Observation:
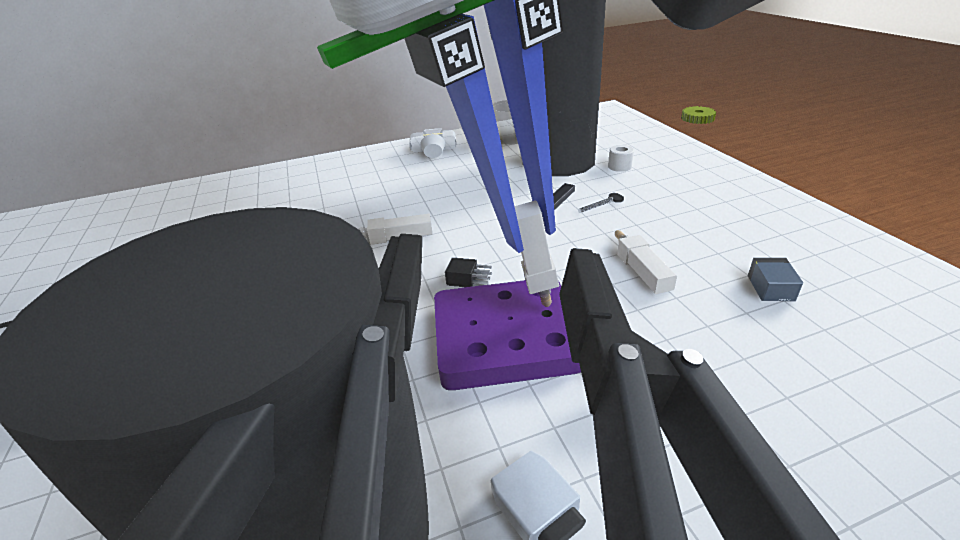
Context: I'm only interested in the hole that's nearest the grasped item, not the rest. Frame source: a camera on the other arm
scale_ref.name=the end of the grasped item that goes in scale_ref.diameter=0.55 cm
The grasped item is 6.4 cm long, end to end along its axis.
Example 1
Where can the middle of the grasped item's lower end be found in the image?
x=547, y=304

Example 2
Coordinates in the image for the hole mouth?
x=546, y=313

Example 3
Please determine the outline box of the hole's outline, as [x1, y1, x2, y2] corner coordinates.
[541, 309, 552, 317]

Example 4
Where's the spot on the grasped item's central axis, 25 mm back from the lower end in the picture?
x=539, y=271

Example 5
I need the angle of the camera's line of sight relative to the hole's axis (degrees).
49 degrees

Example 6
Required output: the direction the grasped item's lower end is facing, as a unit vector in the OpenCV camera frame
[0.24, 0.73, 0.64]

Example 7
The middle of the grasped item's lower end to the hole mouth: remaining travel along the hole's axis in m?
0.0064 m

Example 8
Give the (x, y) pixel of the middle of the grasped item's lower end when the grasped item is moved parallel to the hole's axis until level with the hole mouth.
x=546, y=313

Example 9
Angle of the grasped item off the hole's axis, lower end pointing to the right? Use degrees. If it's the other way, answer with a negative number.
10

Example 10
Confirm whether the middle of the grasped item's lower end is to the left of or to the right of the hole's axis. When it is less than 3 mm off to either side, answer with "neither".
neither

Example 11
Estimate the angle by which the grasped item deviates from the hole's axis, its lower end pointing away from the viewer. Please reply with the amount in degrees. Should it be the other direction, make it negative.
6

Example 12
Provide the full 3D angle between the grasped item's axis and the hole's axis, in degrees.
12 degrees
